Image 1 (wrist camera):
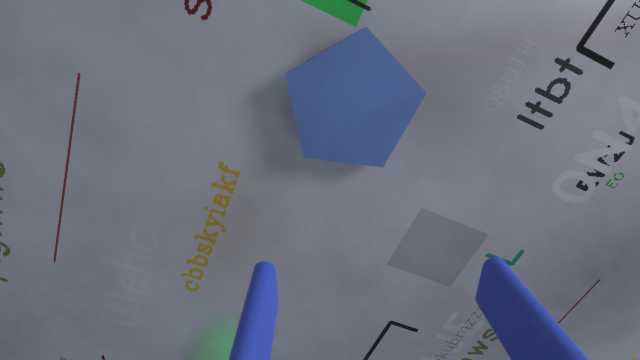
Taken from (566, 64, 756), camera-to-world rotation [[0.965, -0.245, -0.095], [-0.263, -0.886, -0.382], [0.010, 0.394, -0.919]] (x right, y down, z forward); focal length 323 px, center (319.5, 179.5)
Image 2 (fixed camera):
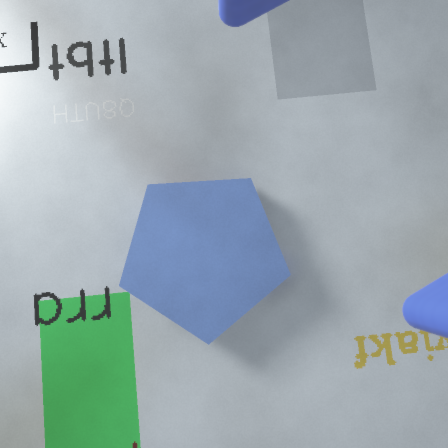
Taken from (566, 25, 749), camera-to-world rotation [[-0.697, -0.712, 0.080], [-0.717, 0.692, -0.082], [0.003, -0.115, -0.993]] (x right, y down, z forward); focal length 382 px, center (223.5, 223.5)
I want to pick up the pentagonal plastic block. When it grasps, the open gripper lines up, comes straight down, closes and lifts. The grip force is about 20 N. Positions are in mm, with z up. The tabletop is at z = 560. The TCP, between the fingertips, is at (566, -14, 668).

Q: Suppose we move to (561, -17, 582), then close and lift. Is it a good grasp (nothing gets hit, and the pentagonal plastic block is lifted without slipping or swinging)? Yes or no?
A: No
